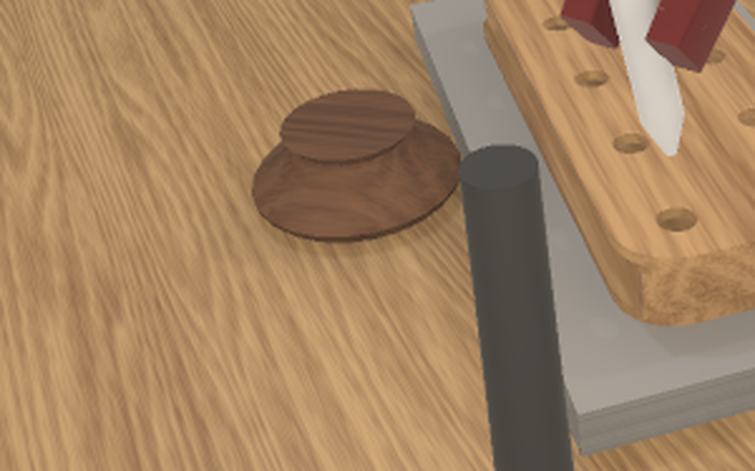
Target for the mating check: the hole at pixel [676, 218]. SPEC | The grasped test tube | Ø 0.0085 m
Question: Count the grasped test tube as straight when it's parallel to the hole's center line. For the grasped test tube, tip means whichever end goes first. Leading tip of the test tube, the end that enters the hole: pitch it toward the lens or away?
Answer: Away
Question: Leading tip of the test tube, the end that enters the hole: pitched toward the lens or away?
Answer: Toward the lens
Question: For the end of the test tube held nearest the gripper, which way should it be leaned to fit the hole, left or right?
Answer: right
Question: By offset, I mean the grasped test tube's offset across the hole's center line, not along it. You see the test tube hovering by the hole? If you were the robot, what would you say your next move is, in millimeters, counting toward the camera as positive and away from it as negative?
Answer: -32.1 mm
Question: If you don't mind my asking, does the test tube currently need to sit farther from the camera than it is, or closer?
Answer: farther
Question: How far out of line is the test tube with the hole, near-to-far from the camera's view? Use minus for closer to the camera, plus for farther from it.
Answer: -32.1 mm
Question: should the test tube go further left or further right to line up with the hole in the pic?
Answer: further right
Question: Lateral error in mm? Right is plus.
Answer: -0.9 mm
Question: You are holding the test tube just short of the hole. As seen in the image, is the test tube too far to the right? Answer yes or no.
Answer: No
